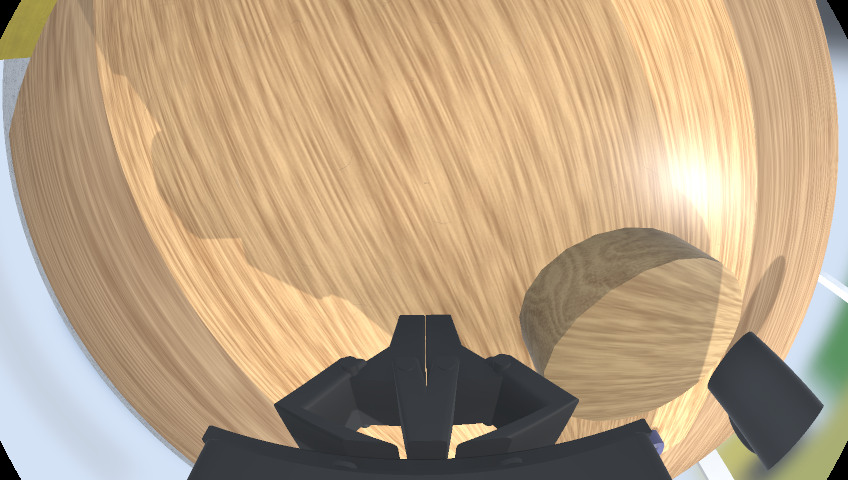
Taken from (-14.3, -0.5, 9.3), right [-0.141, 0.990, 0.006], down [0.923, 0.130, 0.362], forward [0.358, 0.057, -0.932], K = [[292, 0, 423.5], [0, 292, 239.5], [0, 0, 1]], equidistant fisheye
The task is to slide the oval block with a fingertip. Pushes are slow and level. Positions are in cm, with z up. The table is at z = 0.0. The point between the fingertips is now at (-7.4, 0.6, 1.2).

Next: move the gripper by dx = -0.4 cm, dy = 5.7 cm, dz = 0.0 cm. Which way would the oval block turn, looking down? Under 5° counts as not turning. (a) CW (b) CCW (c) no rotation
c

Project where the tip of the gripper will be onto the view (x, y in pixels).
(568, 337)
